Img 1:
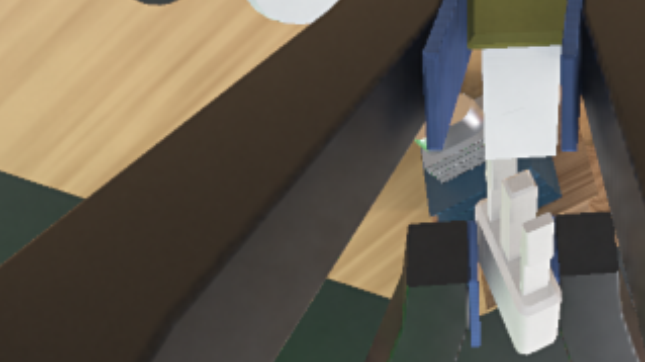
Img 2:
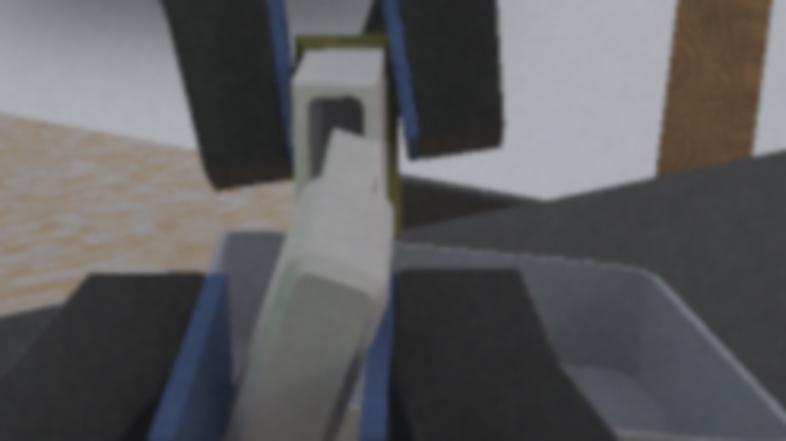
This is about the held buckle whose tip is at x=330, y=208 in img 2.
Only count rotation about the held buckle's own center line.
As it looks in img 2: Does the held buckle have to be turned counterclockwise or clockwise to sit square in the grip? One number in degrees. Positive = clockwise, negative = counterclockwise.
-21
